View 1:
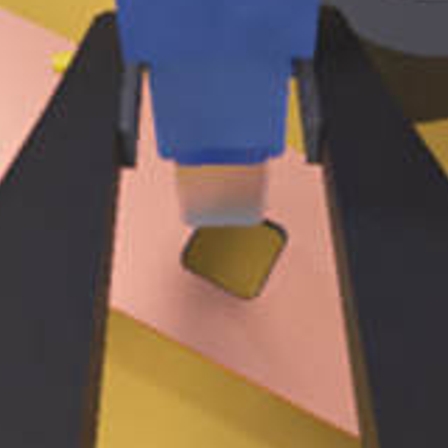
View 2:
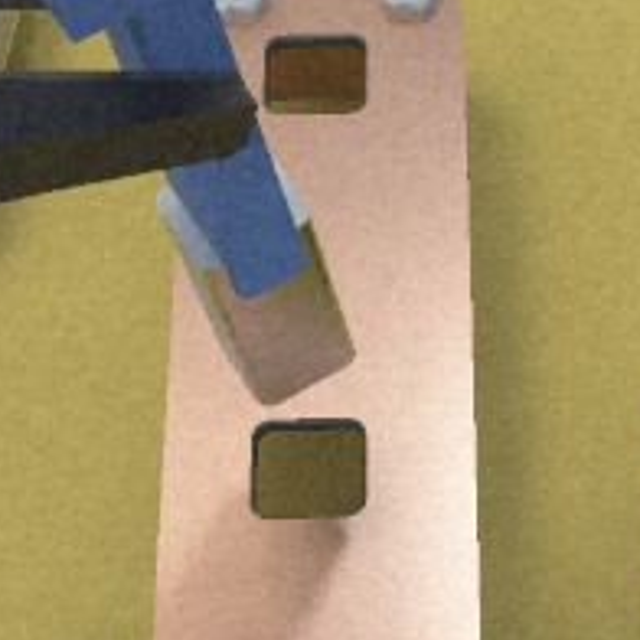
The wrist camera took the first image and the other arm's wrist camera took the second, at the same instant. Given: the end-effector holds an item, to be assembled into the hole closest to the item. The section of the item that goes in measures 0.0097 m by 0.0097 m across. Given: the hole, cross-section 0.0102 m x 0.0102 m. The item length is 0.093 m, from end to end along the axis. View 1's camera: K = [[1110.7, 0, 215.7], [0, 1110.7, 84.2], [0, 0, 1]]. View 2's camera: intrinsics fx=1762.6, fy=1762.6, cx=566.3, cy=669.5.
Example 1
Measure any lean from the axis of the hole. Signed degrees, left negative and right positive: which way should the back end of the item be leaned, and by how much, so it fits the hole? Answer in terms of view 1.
+3.2°
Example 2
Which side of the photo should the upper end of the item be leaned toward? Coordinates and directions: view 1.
The right.
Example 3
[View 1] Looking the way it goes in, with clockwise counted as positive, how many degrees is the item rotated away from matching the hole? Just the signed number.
-28.9
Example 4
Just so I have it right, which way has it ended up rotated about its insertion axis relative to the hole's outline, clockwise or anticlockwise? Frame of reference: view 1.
Anticlockwise
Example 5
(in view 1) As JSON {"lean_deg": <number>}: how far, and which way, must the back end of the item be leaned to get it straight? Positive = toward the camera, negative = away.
{"lean_deg": -5.2}
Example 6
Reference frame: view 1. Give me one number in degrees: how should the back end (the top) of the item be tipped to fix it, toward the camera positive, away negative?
-5.2°
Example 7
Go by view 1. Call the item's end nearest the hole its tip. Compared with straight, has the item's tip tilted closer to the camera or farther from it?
Farther from the camera.
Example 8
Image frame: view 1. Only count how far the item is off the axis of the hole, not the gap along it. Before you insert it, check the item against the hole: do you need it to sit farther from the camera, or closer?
Closer
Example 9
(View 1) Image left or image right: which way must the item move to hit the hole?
Image right
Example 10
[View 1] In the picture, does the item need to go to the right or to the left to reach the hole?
It needs to go to the right.
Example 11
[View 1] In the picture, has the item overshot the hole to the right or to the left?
It has overshot to the left.
